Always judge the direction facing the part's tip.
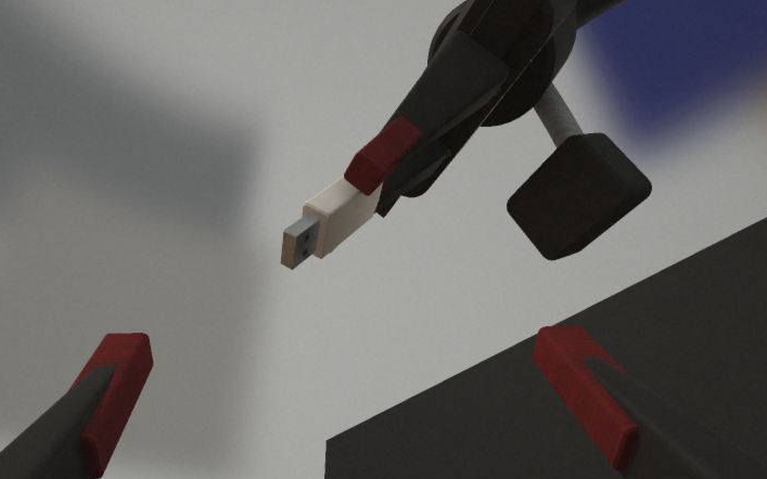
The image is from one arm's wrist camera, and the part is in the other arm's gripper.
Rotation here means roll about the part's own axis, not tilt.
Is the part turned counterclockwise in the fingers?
yes
